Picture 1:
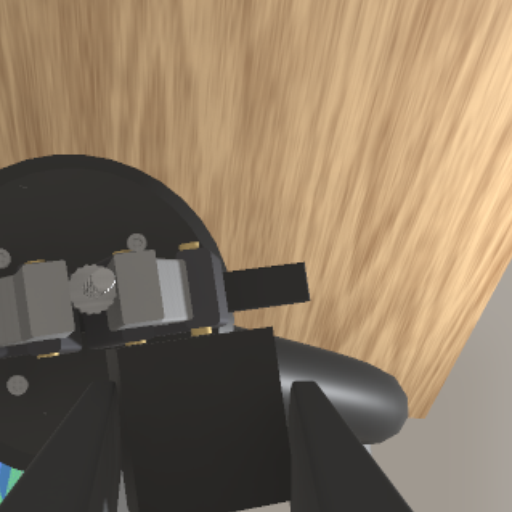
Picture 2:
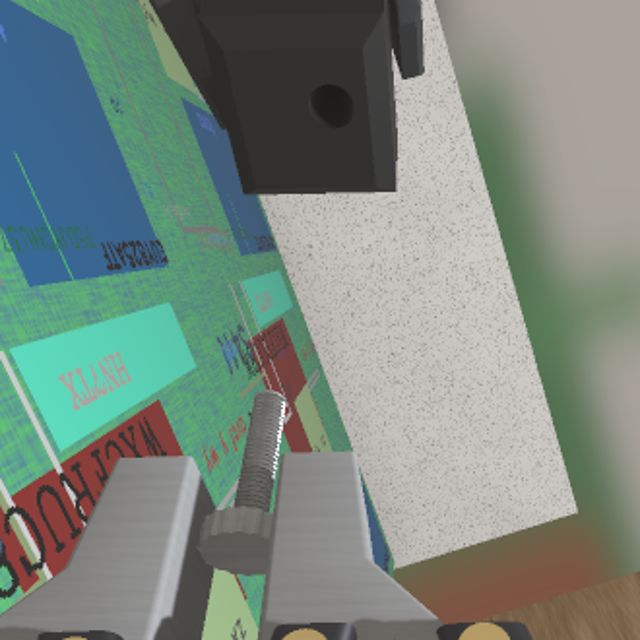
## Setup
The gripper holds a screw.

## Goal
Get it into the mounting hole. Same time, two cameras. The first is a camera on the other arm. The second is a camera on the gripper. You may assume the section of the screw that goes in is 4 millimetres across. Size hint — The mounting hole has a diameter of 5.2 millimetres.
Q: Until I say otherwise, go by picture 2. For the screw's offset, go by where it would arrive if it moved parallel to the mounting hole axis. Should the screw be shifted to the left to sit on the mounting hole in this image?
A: No

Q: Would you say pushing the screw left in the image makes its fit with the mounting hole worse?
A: Yes

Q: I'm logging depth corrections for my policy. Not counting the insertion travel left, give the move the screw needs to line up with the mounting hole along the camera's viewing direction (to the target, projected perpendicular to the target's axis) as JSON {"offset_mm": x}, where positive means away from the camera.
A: {"offset_mm": -26.4}

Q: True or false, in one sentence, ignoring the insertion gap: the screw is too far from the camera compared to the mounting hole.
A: True, it is too far from the camera.
